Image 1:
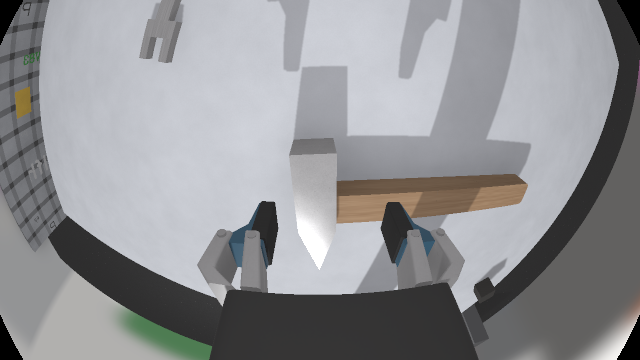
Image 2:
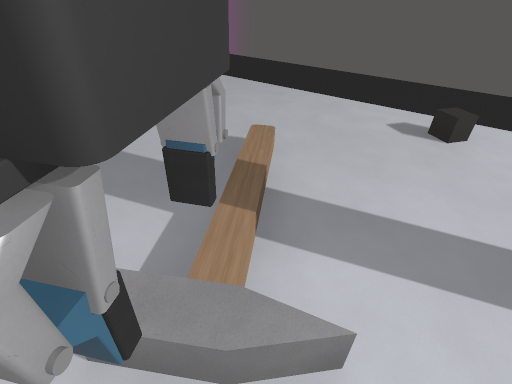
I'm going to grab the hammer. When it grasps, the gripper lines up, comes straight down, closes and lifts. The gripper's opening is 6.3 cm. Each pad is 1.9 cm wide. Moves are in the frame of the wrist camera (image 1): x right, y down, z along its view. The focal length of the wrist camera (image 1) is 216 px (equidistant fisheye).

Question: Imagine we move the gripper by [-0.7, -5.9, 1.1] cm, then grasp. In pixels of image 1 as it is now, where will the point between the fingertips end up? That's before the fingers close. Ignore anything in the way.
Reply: [318, 121]

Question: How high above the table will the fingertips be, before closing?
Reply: 1.0 cm

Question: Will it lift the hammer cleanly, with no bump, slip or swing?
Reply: No

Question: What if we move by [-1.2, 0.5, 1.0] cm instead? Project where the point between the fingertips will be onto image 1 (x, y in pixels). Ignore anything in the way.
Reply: [311, 222]

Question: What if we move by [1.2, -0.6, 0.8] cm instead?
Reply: [349, 205]

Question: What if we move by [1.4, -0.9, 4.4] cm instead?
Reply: [345, 195]
